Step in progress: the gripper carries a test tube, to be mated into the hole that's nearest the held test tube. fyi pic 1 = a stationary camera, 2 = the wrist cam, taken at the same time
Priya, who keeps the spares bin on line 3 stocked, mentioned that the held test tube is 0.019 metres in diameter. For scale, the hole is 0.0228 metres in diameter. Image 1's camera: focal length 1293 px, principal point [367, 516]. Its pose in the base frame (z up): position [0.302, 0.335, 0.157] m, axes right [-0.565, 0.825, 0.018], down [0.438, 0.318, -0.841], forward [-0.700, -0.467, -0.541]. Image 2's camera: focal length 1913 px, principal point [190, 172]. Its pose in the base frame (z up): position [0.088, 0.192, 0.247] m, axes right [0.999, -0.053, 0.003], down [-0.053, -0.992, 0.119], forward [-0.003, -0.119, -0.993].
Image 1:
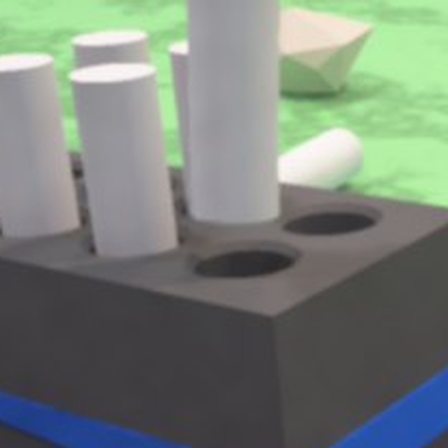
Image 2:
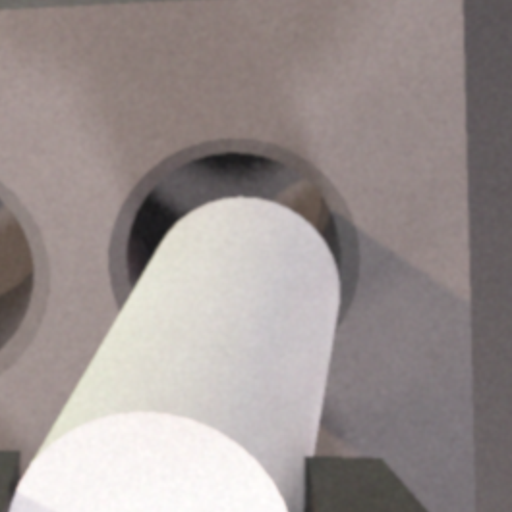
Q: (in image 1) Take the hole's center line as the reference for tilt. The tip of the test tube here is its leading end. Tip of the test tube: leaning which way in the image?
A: Left

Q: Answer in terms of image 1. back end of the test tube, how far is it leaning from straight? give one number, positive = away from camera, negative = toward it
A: +5.0°

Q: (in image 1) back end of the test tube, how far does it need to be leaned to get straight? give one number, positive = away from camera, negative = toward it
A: -5.0°

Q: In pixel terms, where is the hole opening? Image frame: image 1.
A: [243, 258]

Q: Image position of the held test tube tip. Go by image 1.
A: [235, 218]

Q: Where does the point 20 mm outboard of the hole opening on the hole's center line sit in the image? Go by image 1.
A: [234, 169]

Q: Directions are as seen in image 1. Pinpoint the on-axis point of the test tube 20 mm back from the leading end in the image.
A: [234, 124]

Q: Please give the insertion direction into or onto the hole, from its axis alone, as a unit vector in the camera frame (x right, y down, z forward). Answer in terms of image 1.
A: [0.05, 0.86, 0.50]

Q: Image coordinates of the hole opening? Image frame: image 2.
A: [234, 261]

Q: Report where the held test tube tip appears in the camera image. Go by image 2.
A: [245, 287]

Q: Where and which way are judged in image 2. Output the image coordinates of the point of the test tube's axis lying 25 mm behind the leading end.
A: [219, 359]

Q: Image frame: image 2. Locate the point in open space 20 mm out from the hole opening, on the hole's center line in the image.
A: [240, 312]

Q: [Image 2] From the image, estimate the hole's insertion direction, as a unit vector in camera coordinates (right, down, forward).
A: [-0.01, -0.20, 0.98]

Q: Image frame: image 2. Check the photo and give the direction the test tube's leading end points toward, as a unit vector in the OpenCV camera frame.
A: [0.12, -0.19, 0.97]

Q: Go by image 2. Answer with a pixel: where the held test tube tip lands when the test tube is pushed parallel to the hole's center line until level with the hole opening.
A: [242, 264]

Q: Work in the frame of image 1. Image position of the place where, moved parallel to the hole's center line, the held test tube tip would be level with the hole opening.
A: [239, 259]
